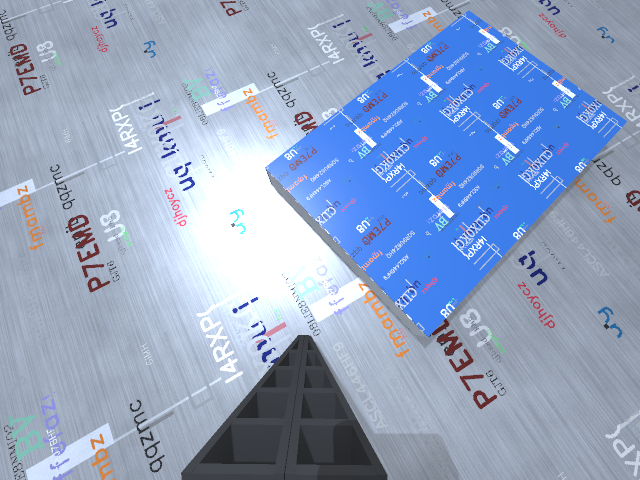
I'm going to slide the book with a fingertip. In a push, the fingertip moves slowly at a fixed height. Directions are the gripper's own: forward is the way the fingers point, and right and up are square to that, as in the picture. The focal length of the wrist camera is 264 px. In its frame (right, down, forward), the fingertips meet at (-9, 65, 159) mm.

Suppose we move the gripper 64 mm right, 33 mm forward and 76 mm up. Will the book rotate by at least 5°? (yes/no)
no
